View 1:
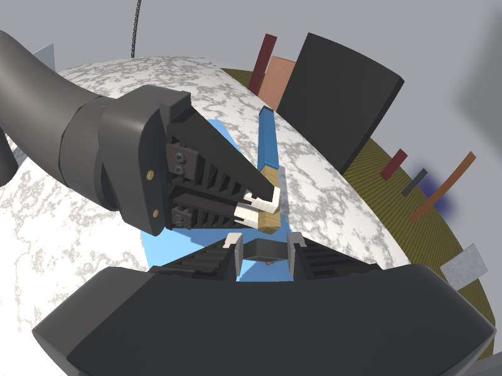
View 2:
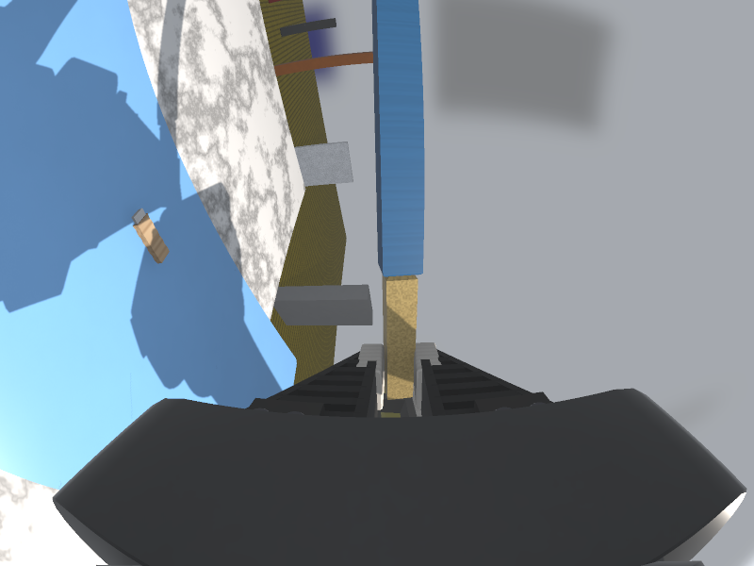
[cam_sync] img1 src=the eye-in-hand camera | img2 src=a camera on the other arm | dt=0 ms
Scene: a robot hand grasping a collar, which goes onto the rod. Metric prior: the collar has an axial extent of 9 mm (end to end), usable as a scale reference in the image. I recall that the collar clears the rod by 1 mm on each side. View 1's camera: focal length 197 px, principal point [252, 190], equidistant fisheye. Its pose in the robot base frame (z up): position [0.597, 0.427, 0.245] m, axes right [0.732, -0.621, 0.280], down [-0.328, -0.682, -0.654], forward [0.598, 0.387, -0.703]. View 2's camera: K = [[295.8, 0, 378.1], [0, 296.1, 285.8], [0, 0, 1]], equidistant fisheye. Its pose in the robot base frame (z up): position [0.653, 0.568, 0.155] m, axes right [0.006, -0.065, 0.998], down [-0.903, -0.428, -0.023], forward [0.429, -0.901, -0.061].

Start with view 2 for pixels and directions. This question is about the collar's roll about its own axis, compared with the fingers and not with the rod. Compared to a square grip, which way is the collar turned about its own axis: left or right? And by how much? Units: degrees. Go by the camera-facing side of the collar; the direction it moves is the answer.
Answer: Right, 28°
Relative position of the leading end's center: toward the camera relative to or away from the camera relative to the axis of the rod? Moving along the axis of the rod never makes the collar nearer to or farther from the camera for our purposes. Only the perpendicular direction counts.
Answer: Toward
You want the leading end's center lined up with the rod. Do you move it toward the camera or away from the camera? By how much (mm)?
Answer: Away, 1.9 mm
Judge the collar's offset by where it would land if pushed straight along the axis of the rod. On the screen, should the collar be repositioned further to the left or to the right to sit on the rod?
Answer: It should be repositioned further to the right.
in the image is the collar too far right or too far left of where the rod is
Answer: too far left
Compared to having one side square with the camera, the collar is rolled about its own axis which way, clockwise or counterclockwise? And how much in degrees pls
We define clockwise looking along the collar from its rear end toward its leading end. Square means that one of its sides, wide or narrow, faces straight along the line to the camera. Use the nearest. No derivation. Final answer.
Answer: Clockwise, 24°
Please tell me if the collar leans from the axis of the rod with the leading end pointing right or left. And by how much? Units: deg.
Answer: Right, 14°
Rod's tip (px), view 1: [269, 231]
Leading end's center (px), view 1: [265, 243]
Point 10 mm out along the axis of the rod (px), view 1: [269, 246]
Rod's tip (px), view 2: [397, 393]
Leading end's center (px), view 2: [394, 409]
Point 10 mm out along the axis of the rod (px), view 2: [397, 410]
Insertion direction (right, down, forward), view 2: [-0.02, -0.93, -0.38]
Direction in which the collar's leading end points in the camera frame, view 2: [0.21, -0.88, -0.41]
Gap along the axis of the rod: 7.7 mm
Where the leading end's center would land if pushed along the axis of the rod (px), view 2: [394, 396]
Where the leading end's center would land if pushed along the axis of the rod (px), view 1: [265, 231]
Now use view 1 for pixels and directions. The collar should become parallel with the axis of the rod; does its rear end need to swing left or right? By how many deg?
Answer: Right, 2°
